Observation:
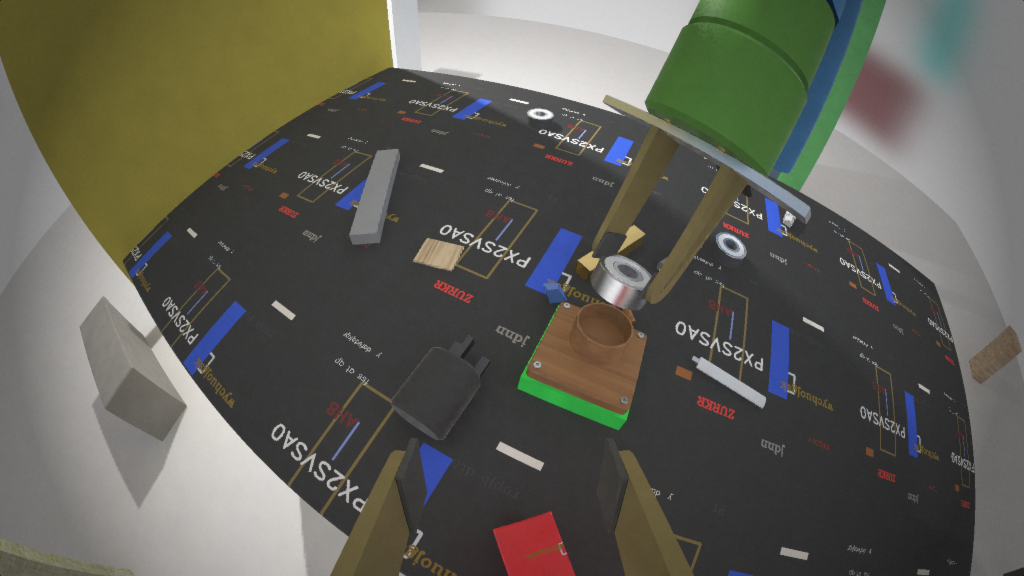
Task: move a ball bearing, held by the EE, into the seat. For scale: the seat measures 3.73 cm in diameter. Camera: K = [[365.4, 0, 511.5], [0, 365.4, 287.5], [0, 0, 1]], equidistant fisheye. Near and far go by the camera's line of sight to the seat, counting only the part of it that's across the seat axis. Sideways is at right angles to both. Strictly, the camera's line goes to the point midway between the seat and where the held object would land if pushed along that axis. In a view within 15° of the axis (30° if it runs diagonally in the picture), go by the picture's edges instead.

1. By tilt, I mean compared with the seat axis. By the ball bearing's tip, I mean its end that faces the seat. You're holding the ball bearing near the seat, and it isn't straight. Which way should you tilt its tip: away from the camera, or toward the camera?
away
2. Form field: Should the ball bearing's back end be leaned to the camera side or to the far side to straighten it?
The back end should be leaned 11° to the camera side.
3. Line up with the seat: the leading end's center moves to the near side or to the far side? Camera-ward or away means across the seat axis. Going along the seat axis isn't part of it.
Far side
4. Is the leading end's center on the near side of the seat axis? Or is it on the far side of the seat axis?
Near side
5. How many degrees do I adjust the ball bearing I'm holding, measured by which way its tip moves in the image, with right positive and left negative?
5°
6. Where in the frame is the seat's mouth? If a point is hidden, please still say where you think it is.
[605, 323]
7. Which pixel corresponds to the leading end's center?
[618, 290]
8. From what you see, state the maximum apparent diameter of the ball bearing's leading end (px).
60
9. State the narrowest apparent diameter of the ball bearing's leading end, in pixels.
28
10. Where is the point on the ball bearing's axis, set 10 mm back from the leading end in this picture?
[625, 276]
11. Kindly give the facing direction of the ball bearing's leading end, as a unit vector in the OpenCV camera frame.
[-0.29, 0.78, 0.56]
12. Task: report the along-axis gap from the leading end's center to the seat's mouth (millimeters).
32.2
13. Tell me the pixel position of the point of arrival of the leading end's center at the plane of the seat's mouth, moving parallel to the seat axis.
[602, 325]
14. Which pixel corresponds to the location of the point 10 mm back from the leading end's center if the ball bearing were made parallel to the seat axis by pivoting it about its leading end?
[623, 277]
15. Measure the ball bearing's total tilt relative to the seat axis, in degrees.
12
